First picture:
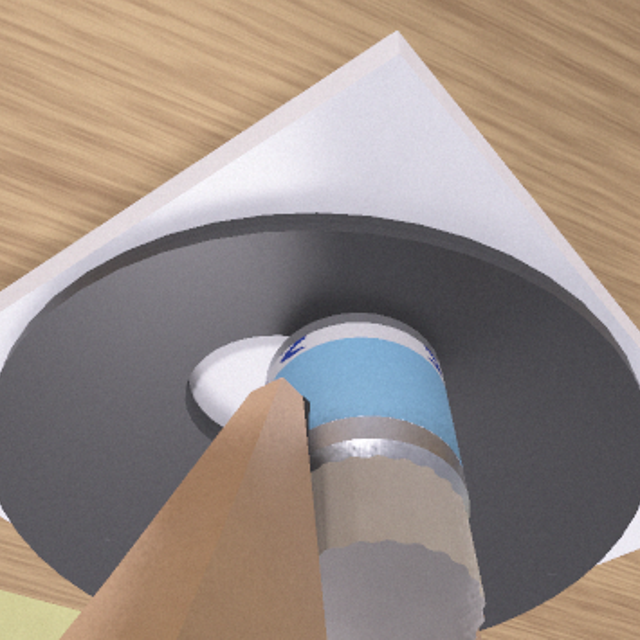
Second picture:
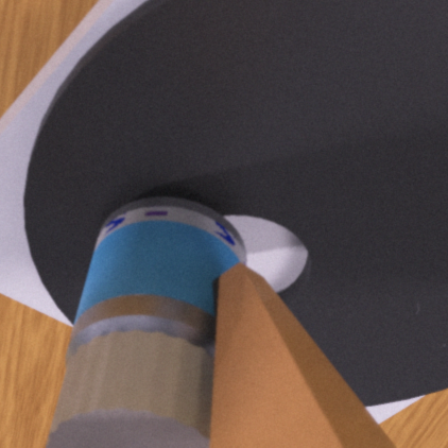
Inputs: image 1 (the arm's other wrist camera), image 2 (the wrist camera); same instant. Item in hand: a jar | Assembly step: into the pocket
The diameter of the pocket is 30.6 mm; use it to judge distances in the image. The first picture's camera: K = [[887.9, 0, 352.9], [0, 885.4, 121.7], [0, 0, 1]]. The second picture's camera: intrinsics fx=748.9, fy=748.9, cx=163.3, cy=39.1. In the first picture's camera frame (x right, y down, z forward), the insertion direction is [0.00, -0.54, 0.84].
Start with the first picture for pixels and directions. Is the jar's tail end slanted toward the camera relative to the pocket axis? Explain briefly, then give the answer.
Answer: If it were straight, the jar would be seen about 48° from end-on
It's seen about 42° from end-on
Its tail end leans 48 - 42 = 6° toward the camera, so its leading end points away from the camera
So: yes

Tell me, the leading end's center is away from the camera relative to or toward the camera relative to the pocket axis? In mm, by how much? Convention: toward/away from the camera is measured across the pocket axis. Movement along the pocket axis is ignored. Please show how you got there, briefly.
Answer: The first picture: leading end at (353, 375), pocket at (279, 402)
The second picture: leading end at (173, 245), pocket at (231, 272)
Let g be the gap along the axis, d the offset away from the first picture's camera, and s the offset to the right in the first picture
s ≈ 11.6 mm
In the first picture it looks -4.8 mm out along the axis: 0.77 g + 0.64 d - 0.03 s = -4.8
In the second picture it looks -10.1 mm across the axis (right is positive): 0.99 d - 0.1 s = -10.1
Solving: g = 1.7 mm, d = -9.0 mm
So: toward, 9.0 mm
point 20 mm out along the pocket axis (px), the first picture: (269, 513)
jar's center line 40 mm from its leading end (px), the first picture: (373, 612)
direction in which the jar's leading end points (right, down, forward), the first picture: [-0.06, -0.43, 0.90]
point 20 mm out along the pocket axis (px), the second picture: (240, 366)
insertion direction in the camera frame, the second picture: [0.00, -0.54, 0.84]
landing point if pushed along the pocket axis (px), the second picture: (172, 238)
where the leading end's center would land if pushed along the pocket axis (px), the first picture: (353, 366)
